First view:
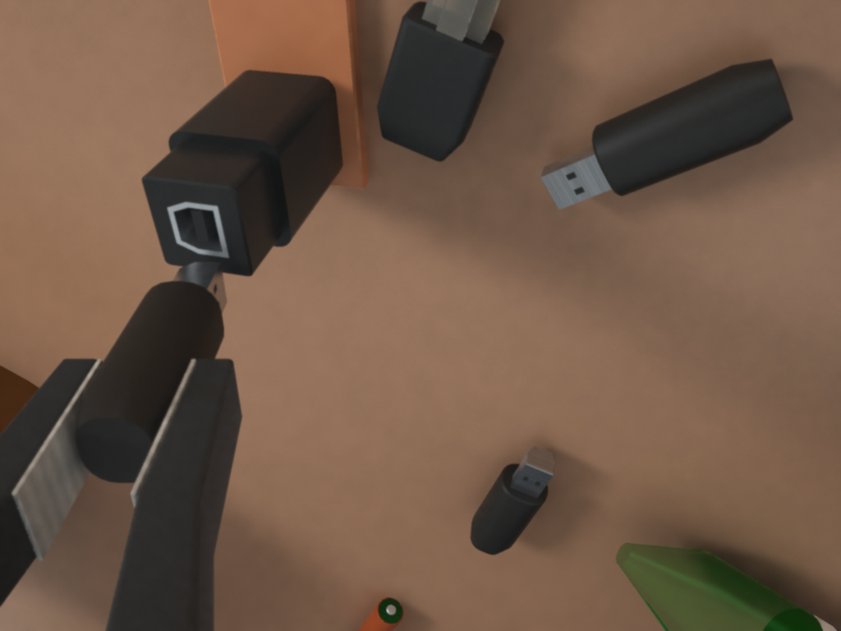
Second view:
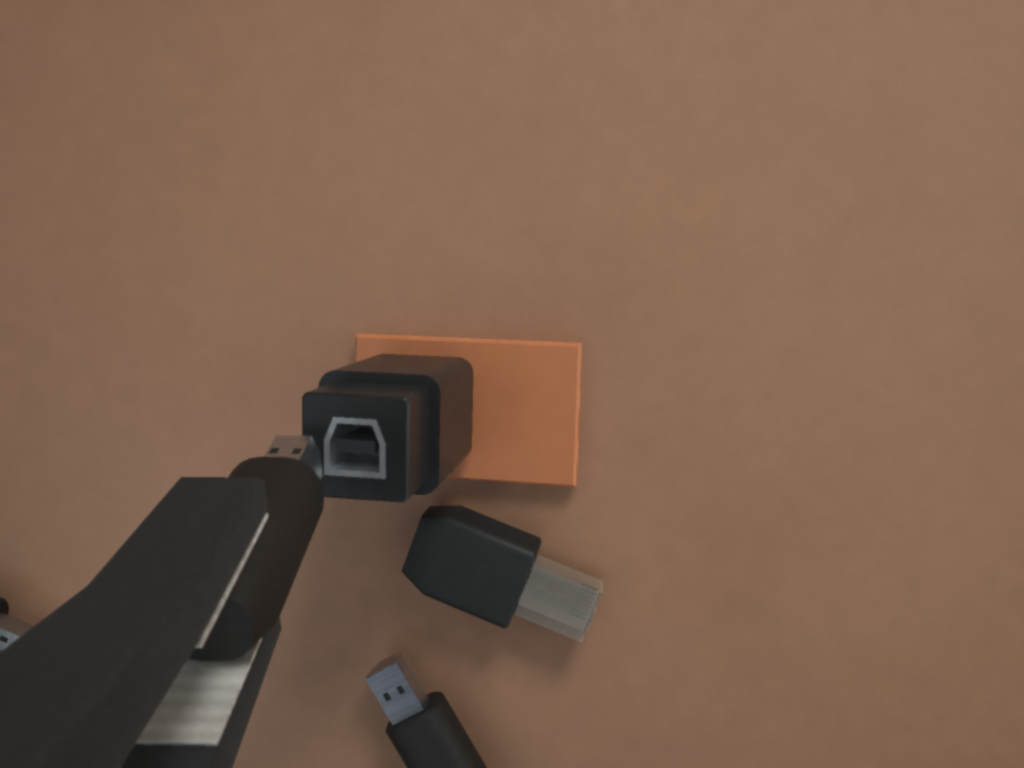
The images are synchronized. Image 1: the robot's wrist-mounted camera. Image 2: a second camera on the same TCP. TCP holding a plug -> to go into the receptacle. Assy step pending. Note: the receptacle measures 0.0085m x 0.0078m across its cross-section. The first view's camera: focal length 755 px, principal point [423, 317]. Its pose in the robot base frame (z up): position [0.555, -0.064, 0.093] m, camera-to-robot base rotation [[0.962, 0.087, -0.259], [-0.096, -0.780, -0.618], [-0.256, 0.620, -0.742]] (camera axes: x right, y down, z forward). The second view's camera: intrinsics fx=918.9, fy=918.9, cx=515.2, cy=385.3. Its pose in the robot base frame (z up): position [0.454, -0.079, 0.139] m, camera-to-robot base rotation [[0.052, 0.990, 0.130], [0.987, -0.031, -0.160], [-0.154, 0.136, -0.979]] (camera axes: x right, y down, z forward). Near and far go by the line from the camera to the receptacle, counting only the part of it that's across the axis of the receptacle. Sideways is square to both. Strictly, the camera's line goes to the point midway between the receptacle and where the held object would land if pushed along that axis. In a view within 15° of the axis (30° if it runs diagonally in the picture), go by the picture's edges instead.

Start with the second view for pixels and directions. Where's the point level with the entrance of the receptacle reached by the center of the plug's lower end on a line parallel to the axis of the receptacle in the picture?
[304, 450]
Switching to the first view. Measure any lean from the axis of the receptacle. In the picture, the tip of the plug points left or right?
left
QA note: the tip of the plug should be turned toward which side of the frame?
Right
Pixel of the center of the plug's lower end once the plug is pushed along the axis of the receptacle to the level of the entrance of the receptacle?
[212, 270]
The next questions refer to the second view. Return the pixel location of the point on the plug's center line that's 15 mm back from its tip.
[272, 502]
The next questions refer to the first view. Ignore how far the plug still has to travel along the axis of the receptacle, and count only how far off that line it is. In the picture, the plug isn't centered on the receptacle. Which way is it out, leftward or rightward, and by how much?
Rightward, 6.5 mm
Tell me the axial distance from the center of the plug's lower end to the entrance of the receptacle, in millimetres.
3.5 mm
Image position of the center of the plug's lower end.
[203, 281]
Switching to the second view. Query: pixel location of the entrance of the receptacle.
[354, 447]
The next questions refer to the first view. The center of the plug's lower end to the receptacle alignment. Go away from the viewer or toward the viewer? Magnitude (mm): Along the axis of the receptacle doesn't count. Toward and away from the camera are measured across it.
toward, 5.7 mm
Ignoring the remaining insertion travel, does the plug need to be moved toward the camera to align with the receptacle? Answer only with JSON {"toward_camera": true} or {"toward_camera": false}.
{"toward_camera": true}
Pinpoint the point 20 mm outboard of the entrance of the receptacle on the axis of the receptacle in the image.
[134, 299]
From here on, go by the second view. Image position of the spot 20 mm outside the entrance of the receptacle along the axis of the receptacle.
[308, 476]
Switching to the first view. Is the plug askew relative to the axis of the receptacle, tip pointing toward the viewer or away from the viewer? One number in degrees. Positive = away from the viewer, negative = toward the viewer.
16.0
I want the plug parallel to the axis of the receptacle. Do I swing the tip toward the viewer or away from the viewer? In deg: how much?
toward, 16.0°
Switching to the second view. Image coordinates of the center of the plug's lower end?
[296, 455]
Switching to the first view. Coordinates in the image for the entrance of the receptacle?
[197, 229]
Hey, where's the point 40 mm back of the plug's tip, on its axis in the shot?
[127, 430]
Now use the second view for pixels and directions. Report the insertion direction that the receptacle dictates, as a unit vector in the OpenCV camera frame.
[0.15, -0.14, 0.98]
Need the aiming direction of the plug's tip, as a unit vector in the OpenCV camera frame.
[0.02, -0.39, 0.92]
